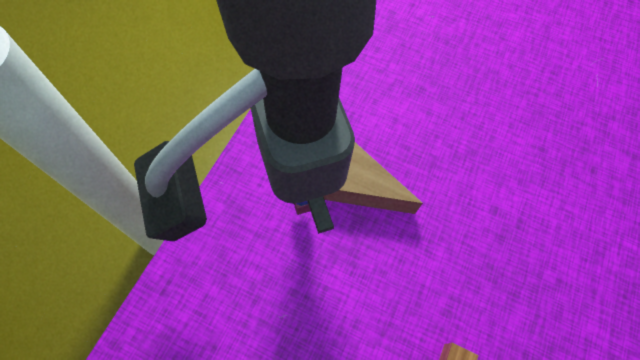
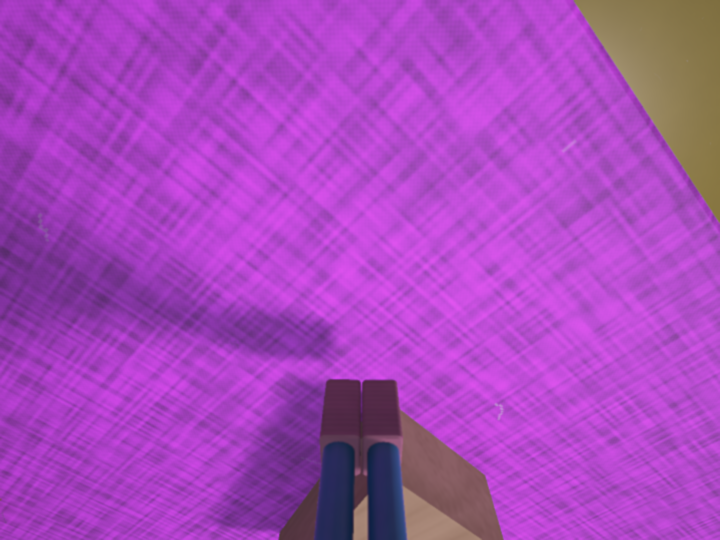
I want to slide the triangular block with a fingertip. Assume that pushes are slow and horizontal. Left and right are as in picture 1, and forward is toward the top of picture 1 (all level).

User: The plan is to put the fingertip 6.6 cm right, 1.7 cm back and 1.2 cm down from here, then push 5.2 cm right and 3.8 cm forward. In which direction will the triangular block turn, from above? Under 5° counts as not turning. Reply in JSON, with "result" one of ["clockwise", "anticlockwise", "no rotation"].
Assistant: {"result": "anticlockwise"}
